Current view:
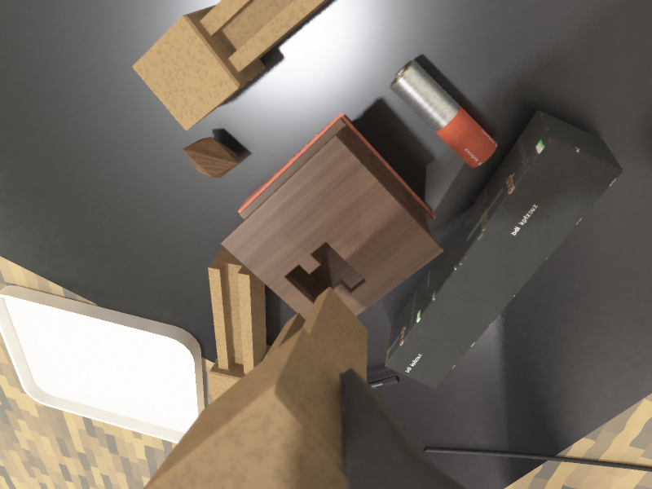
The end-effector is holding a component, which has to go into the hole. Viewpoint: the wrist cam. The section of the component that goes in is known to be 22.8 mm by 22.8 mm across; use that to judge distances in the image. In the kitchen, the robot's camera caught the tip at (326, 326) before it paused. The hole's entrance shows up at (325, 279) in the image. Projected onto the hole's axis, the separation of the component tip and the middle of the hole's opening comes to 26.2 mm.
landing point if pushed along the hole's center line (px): (331, 292)
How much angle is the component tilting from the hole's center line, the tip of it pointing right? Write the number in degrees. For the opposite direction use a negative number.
3
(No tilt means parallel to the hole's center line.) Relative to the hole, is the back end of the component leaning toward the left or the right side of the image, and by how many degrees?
Toward the left side, 3 degrees
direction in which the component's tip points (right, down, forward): [0.09, -0.11, 0.99]
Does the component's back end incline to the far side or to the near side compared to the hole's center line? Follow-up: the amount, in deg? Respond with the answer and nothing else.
near side, 18 degrees
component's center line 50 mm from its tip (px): (311, 374)
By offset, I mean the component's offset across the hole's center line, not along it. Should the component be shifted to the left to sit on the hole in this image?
Yes
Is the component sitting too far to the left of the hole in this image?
No
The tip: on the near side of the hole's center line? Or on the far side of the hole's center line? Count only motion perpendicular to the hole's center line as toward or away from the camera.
far side
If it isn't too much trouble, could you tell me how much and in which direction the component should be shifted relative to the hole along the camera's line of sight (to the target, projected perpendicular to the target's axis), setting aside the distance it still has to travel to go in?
6.0 mm toward the camera
